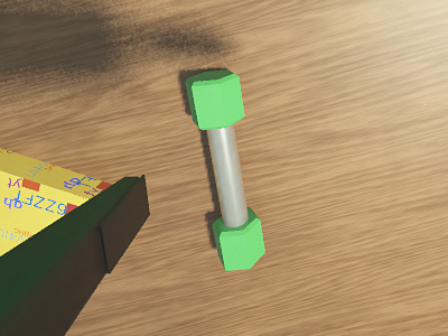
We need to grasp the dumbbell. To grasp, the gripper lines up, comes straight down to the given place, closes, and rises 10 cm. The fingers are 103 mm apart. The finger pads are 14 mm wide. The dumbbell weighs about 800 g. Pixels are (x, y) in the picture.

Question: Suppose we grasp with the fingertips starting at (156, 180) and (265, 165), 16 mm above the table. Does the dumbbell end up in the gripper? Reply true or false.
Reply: true
